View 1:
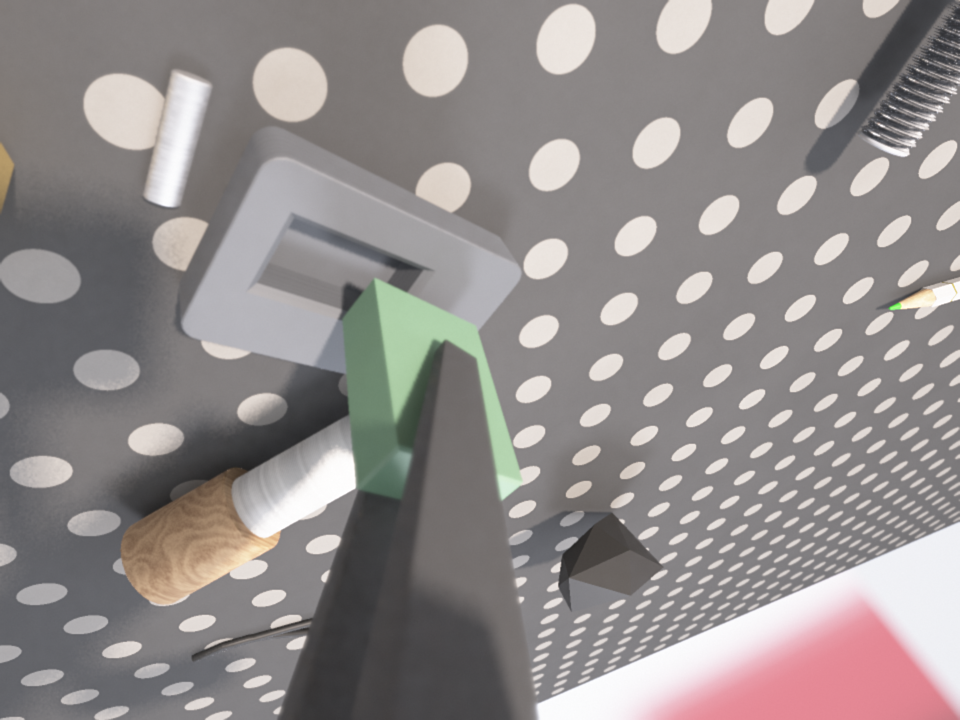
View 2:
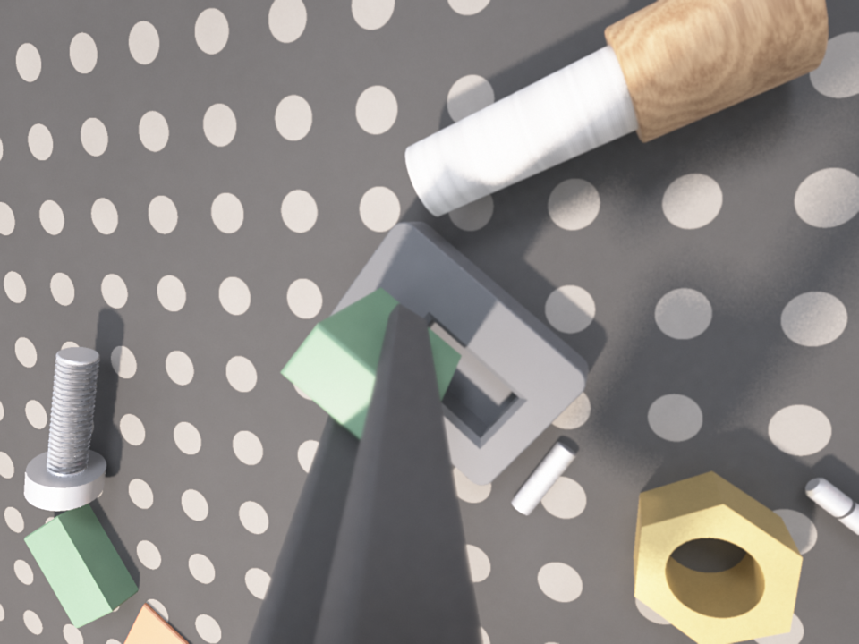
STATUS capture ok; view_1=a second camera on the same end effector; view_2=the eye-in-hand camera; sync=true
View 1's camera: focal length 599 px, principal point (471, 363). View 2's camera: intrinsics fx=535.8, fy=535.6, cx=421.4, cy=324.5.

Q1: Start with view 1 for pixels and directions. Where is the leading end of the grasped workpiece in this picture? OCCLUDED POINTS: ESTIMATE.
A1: (411, 320)

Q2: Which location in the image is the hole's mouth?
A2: (346, 281)

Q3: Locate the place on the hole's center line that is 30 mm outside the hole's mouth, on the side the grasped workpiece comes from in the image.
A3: (376, 365)

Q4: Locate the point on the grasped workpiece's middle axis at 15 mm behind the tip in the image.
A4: (418, 360)

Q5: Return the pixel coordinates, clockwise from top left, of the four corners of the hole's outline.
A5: (295, 222), (425, 274), (387, 327), (257, 288)

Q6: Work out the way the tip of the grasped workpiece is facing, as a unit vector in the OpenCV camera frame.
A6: [-0.20, -0.71, 0.68]

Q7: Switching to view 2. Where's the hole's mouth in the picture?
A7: (454, 381)

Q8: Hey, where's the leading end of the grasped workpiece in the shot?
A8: (406, 338)

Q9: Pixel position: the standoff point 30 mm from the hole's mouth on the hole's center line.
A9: (421, 413)

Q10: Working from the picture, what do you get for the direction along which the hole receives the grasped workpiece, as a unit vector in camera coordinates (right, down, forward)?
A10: [0.35, -0.19, 0.92]

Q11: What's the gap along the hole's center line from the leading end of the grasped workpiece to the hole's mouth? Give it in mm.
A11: 5.0 mm

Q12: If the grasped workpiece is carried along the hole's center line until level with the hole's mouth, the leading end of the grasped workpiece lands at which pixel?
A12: (412, 335)

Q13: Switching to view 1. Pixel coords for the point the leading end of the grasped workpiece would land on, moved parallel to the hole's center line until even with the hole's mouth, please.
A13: (405, 308)

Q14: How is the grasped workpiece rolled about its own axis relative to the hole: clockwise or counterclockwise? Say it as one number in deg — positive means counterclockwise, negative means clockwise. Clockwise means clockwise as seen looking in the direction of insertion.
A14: -1

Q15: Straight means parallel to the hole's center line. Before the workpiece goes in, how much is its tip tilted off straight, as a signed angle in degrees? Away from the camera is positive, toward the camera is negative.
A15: +3°

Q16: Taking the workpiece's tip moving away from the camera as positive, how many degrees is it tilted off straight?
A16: 3°

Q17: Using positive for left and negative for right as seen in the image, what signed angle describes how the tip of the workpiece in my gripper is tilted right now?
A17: -9°

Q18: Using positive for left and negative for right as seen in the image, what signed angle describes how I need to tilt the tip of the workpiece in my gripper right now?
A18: 9°

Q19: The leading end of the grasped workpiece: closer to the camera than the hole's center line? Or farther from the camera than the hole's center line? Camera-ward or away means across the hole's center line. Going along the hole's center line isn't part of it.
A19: Farther

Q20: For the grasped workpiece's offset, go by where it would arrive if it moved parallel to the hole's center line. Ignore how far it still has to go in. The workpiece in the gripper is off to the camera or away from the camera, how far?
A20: Away from the camera, 15.9 mm.

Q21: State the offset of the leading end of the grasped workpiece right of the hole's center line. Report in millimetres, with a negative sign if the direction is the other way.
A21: 11.5

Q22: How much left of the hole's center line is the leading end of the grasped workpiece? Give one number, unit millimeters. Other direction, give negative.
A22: -11.5

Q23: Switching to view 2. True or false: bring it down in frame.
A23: True

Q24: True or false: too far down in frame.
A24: False

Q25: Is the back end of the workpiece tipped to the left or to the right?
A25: right

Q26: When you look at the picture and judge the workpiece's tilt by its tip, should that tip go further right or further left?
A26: The tip should go further right.
